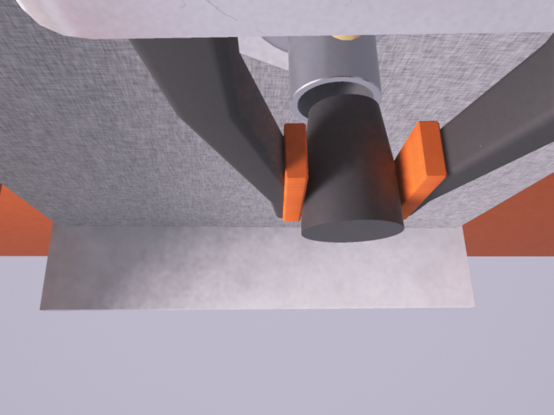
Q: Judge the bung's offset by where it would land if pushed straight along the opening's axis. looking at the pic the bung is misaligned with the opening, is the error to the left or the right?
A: to the right
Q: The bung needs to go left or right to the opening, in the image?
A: Left
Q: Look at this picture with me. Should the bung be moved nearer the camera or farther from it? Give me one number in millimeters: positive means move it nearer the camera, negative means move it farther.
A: -23.0 mm
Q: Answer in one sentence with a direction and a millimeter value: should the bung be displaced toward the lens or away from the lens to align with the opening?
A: It should be displaced 23.0 mm away from the lens.
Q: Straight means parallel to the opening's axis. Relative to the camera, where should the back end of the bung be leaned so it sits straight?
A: Toward the camera
